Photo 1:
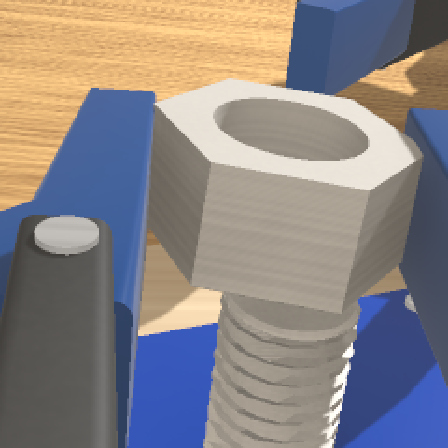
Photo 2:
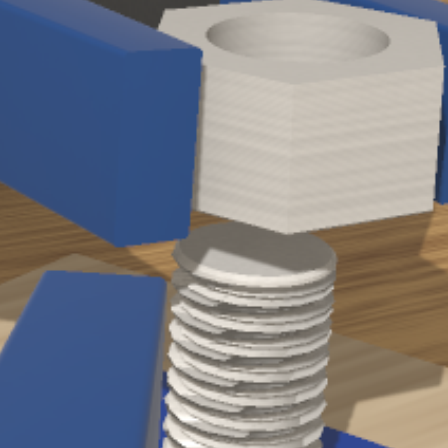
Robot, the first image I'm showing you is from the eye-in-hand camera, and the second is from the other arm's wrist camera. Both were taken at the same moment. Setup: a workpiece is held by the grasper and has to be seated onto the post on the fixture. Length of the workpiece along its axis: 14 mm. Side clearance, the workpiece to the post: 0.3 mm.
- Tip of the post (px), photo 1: (291, 292)
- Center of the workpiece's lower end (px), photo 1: (268, 239)
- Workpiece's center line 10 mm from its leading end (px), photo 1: (284, 157)
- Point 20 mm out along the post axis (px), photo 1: (317, 131)
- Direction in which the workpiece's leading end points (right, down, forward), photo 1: [-0.14, 0.93, 0.33]
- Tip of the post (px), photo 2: (255, 248)
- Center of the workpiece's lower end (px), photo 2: (291, 177)
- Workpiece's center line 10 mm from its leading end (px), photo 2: (296, 75)
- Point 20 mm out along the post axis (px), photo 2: (270, 39)
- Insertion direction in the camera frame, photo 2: [-0.06, 0.93, 0.36]
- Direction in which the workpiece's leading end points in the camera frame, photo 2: [-0.03, 0.92, 0.40]
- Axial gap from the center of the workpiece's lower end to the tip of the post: 6.5 mm
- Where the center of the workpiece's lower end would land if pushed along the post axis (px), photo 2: (286, 242)
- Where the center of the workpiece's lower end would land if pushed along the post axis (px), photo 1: (261, 289)

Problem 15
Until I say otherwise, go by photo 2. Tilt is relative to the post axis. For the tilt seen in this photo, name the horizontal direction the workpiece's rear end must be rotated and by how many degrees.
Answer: Right, 1.8°

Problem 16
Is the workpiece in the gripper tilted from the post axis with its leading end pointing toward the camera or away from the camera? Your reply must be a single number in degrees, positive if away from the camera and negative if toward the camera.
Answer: +2.3

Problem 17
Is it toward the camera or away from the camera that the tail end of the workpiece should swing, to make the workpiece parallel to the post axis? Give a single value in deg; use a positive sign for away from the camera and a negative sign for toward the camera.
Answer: +2.3

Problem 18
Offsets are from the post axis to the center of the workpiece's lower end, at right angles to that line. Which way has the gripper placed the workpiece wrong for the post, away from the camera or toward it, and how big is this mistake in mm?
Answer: Away from the camera, 2.0 mm.

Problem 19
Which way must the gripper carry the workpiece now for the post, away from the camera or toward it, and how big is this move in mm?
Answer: Toward the camera, 2.0 mm.
